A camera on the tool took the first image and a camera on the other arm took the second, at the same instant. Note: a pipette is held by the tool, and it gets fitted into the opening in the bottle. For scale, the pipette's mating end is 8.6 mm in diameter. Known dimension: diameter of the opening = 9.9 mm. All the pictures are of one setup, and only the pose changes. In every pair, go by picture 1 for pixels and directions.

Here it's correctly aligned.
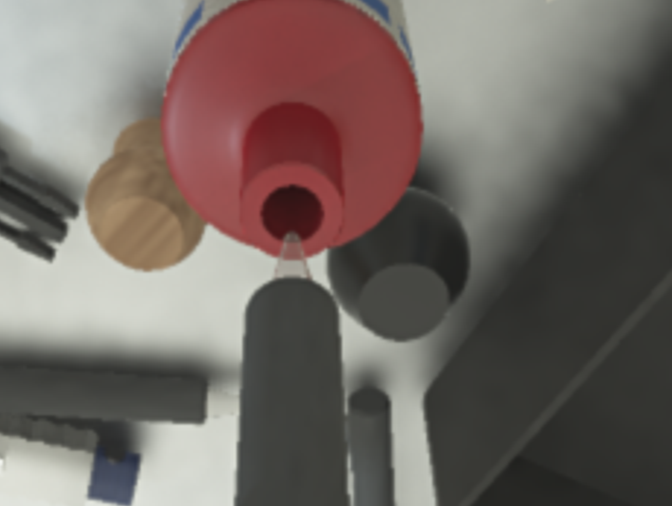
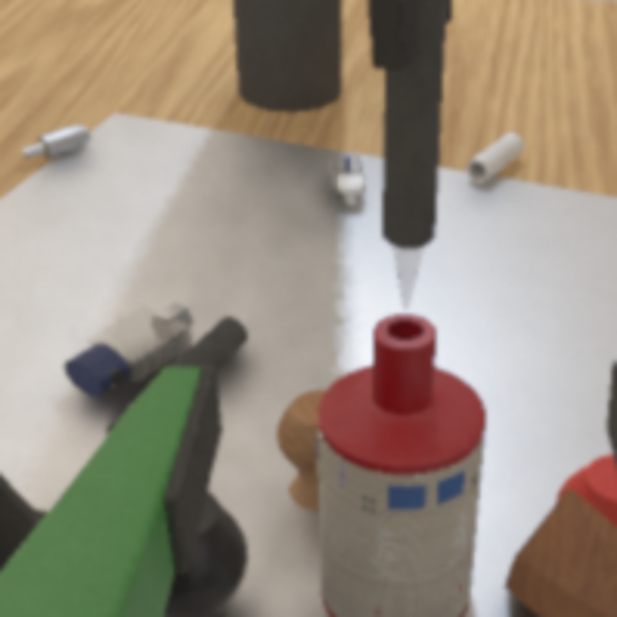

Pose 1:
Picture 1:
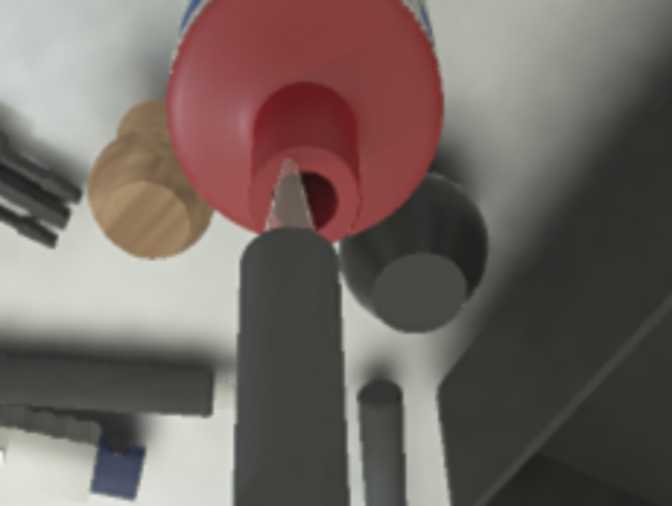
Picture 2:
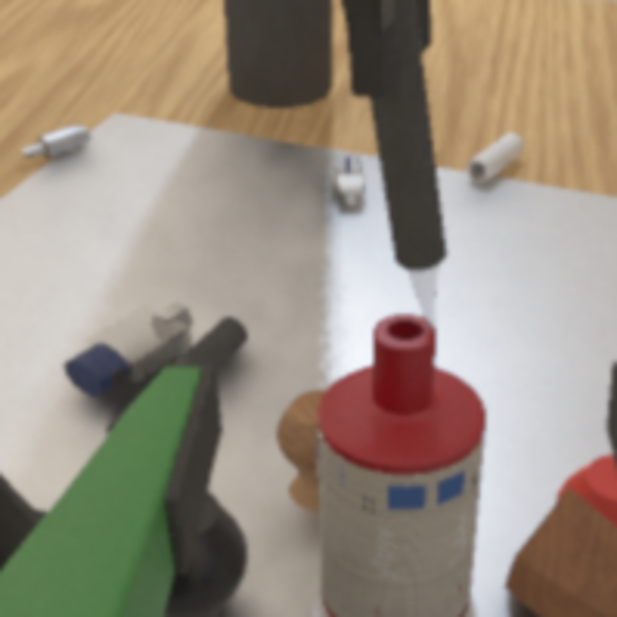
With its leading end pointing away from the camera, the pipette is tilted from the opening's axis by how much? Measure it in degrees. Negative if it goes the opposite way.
-9
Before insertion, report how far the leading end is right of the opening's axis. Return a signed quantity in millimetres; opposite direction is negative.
-2
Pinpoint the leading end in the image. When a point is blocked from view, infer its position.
[289, 163]
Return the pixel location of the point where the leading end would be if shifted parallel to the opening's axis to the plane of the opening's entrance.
[289, 162]
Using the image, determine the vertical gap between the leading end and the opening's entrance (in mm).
0 mm

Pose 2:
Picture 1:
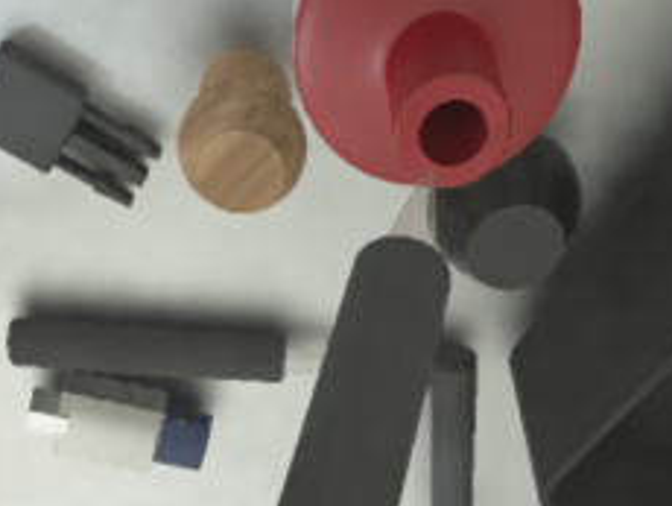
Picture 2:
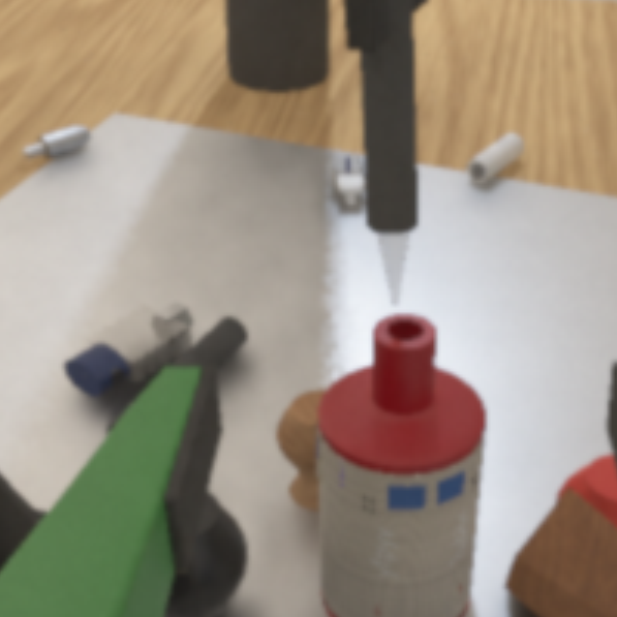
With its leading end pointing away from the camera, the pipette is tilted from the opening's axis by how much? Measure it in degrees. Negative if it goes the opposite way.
-4
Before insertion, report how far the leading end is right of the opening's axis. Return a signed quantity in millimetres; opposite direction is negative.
-4
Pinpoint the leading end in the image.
[429, 175]
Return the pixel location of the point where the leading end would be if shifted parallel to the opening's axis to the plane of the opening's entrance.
[426, 160]
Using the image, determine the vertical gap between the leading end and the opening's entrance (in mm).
4 mm
